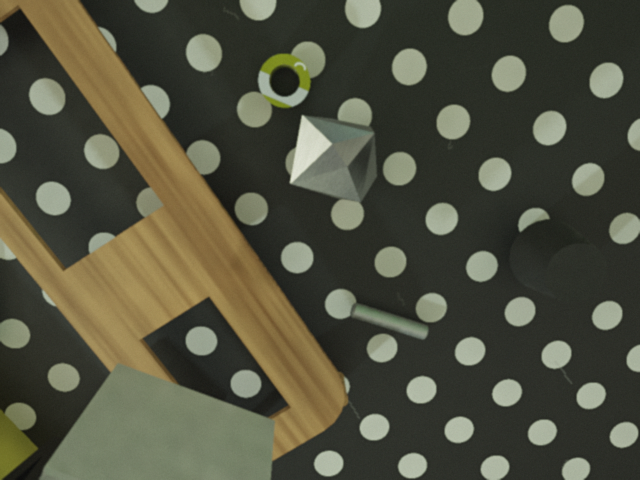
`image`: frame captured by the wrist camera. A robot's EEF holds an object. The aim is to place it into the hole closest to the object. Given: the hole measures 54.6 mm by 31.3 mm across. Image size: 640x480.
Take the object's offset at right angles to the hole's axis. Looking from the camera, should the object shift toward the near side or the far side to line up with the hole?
Near side
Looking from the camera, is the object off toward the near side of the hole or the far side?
Far side
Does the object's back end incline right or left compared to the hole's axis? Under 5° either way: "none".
none
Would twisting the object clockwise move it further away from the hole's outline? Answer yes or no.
No
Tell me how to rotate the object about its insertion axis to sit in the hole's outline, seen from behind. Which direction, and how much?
Clockwise, 34 degrees
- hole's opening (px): (216, 374)
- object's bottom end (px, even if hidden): (182, 428)
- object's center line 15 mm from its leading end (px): (171, 458)
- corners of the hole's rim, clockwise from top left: (139, 340), (209, 296), (291, 407), (224, 447)
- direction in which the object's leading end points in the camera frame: [-0.04, -0.24, 0.97]
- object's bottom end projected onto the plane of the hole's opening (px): (198, 383)
